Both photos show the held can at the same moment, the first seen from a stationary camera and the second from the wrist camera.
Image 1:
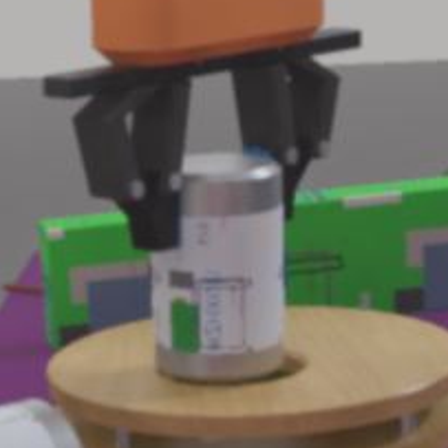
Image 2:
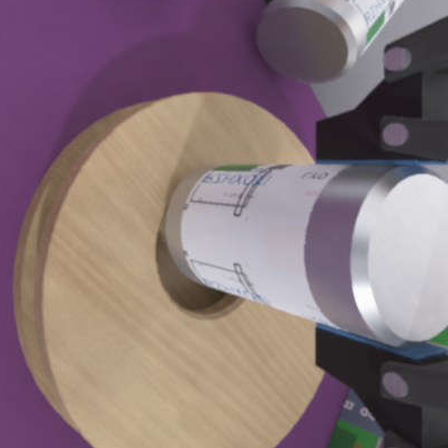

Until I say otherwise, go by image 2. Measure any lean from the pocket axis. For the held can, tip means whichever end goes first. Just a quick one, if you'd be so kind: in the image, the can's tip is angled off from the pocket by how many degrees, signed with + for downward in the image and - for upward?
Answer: -2°
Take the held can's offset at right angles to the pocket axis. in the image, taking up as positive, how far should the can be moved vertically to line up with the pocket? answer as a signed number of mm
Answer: -7.6 mm
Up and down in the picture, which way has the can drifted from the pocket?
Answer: Up
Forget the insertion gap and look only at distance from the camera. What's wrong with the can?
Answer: Too close to the camera.
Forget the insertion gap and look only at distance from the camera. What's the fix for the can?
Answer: Move it away from the camera.
